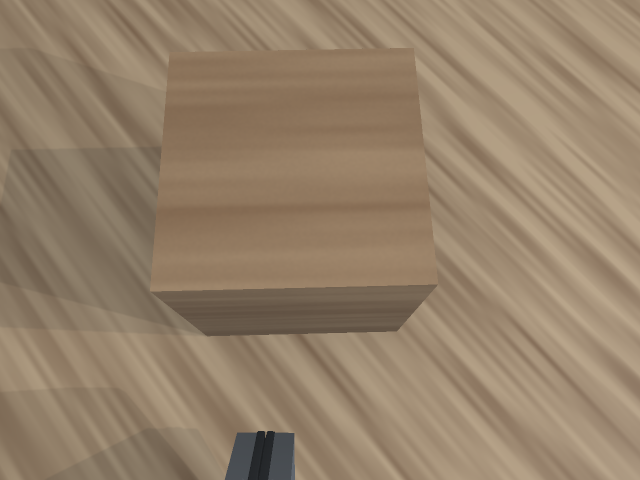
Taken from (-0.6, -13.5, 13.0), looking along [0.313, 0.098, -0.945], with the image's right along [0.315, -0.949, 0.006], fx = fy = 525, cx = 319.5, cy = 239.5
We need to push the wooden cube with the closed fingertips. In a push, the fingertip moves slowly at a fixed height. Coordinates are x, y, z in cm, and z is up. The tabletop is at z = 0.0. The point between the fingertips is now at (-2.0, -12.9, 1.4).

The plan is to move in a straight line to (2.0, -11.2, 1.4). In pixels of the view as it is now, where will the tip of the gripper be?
(258, 275)

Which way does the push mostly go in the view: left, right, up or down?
up

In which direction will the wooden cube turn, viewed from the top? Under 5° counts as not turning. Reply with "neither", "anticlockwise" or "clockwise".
clockwise
